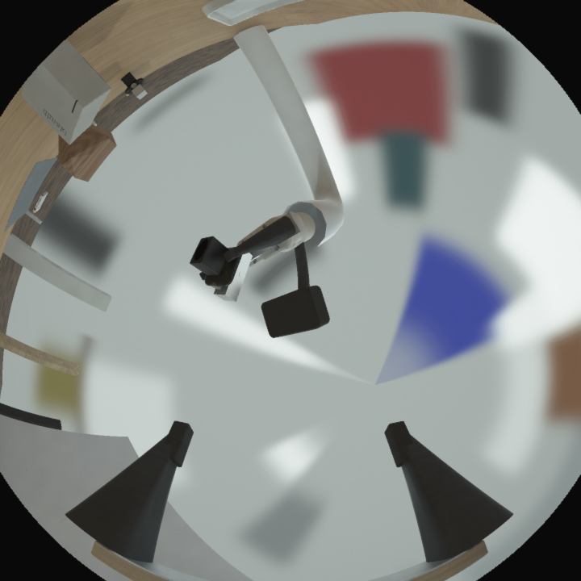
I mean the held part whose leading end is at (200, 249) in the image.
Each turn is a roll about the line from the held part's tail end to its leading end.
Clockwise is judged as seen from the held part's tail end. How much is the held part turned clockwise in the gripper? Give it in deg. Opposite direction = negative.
-14.6
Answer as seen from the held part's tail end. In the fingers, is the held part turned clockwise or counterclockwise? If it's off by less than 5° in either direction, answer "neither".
Counterclockwise
